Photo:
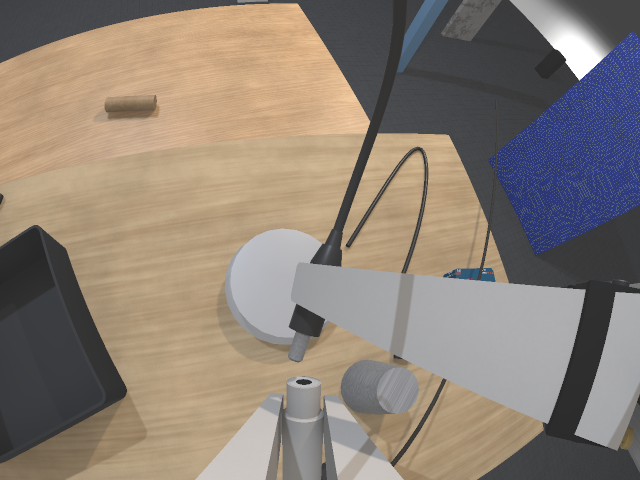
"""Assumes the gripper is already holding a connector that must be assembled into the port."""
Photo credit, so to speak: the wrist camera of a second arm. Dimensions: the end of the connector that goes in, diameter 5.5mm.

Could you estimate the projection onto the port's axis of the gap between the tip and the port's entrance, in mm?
8 mm
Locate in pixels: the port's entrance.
[303, 382]
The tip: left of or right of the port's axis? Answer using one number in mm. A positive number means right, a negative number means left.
-4
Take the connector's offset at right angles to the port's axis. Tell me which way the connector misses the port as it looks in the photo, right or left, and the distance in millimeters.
Left, 4 millimeters
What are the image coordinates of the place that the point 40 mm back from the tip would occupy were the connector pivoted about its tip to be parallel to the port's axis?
[297, 246]
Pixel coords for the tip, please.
[294, 360]
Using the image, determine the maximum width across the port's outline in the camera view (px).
16 px
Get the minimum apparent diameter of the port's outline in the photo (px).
6 px
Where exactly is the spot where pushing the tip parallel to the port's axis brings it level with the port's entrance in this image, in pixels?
[294, 380]
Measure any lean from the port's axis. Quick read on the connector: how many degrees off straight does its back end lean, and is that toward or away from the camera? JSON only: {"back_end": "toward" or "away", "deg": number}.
{"back_end": "away", "deg": 3}
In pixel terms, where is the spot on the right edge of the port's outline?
[311, 382]
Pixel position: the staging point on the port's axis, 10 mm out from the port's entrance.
[304, 355]
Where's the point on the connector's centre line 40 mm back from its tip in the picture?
[330, 253]
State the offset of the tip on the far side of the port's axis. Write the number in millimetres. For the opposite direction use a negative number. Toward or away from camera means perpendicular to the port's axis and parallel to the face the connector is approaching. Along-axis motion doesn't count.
1
